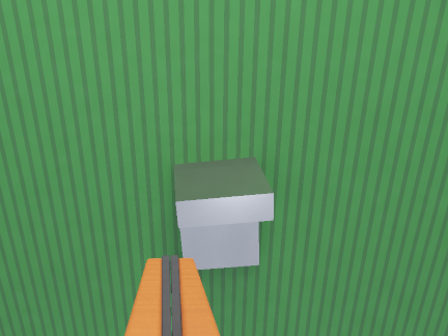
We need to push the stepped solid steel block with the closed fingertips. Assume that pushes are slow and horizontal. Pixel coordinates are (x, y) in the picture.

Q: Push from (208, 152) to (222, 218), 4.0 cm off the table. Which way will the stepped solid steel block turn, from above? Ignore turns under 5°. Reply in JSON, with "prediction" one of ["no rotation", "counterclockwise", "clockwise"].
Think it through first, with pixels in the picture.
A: In the picture, it goes mostly down.
The center of mass is at (219, 206). Projected to the push's height, it's at (224, 228).
The push's line passes through the center of mass.
Pushing down, through the center of mass, slides it with almost no turn.
Answer: {"prediction": "no rotation"}
